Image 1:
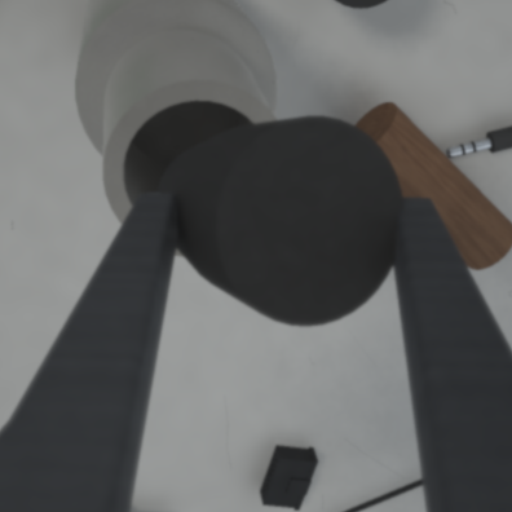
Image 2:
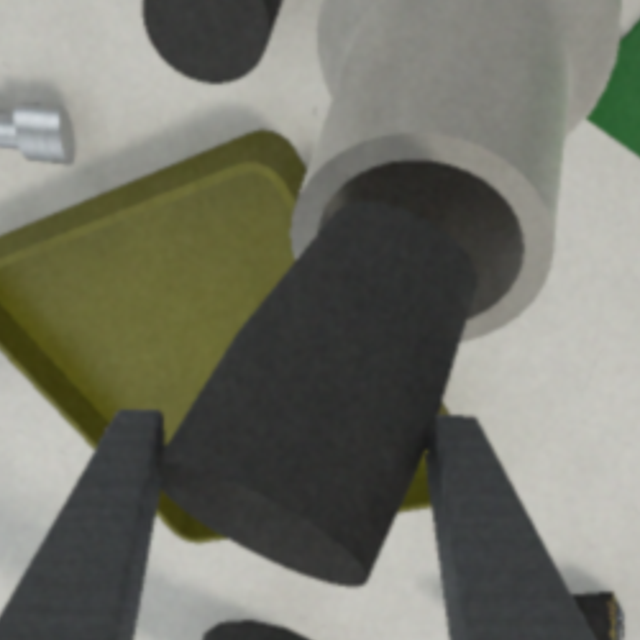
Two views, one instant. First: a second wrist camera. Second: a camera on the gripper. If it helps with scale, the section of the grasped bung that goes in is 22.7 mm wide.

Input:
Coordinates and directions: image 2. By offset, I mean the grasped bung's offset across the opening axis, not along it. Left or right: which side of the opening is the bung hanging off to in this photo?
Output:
left
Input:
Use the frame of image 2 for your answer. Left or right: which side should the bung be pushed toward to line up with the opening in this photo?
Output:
right
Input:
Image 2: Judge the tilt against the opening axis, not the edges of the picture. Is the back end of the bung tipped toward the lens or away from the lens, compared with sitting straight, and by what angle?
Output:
Away from the lens, 19°
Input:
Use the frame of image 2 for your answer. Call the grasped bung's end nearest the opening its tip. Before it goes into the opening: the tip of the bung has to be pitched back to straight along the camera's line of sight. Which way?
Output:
Away from the lens
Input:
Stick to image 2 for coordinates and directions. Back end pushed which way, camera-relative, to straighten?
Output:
Toward the camera.
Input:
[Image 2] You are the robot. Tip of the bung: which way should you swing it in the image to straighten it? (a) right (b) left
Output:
b
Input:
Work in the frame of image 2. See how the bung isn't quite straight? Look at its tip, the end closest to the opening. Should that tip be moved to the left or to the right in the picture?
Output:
Left
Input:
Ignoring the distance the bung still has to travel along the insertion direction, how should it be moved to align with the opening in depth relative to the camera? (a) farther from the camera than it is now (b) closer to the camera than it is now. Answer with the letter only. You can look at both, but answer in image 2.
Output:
a
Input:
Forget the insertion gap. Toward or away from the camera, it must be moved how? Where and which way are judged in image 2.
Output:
Away from the camera
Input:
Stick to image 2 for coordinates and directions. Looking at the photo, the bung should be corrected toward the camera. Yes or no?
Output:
No
